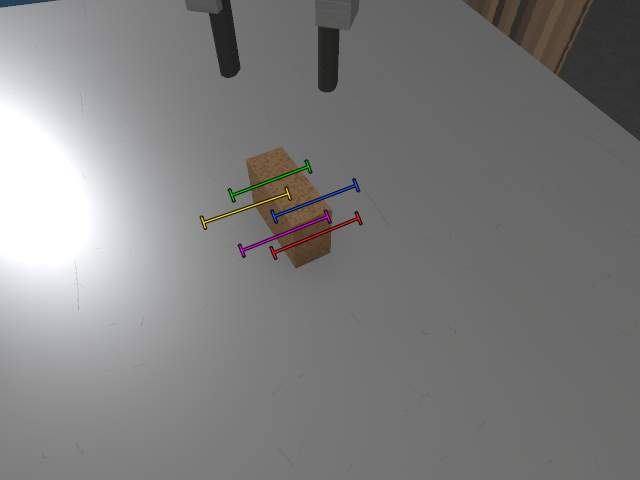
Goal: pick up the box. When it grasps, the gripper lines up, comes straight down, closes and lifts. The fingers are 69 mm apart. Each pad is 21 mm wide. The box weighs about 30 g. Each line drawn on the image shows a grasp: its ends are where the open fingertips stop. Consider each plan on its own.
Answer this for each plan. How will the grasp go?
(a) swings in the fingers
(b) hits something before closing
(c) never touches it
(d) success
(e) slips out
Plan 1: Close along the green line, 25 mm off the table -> d
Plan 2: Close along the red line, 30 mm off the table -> d
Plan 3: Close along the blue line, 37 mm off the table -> e
